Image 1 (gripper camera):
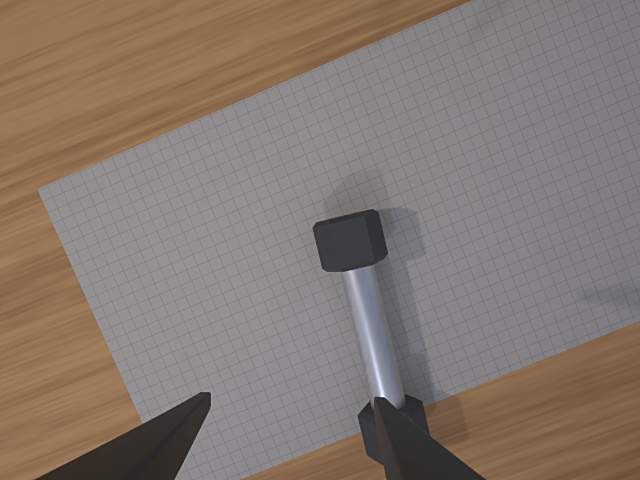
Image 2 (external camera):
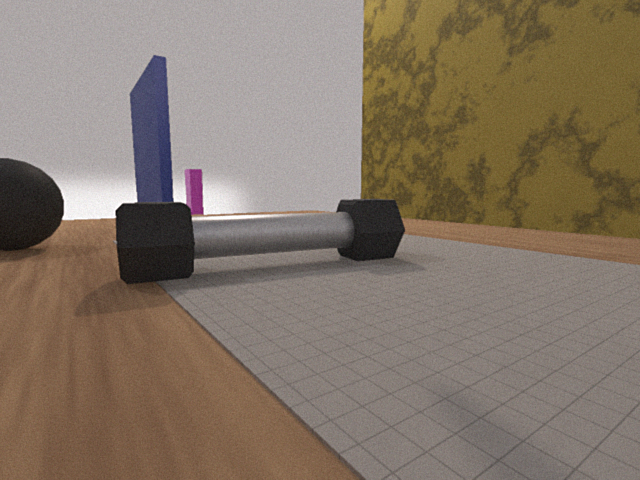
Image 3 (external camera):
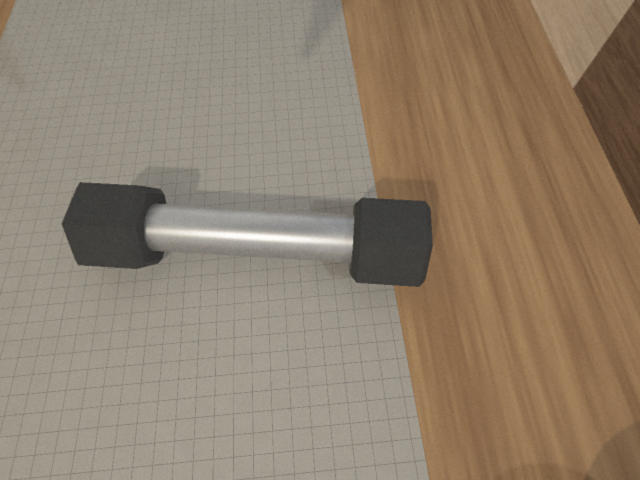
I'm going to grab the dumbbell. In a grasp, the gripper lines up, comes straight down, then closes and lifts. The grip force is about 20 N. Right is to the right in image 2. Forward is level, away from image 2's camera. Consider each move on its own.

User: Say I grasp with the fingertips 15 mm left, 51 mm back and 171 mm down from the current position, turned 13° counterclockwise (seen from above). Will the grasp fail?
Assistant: No

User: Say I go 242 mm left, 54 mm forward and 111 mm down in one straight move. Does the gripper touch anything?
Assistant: No

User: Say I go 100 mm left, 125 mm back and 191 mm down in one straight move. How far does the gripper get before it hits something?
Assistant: About 196 mm

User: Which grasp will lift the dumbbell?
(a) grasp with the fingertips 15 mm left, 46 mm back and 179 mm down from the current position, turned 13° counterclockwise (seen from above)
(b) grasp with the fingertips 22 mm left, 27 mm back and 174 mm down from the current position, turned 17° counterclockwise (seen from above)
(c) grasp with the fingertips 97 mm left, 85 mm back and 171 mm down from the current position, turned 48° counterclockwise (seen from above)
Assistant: (a)

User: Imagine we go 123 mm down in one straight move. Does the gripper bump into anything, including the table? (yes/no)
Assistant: no

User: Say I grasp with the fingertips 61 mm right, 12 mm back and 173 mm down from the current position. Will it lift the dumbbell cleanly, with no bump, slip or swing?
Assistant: No.

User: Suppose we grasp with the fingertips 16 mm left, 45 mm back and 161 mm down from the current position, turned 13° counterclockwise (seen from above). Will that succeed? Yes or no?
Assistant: No

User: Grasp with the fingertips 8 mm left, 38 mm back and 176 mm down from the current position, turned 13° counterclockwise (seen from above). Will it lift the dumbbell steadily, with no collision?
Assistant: Yes

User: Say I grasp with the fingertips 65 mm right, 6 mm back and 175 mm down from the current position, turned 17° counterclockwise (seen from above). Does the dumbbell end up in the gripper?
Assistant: No.

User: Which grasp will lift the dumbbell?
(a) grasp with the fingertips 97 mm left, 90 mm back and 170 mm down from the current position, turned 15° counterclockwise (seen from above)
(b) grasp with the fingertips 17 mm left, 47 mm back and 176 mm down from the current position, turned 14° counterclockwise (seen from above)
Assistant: (b)

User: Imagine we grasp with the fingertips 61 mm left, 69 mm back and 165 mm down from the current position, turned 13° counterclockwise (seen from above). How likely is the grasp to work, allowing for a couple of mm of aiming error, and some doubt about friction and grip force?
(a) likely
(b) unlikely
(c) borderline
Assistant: c

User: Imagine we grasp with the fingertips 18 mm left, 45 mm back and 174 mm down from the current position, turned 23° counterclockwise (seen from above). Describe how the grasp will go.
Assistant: It's held firmly, and lifts cleanly.
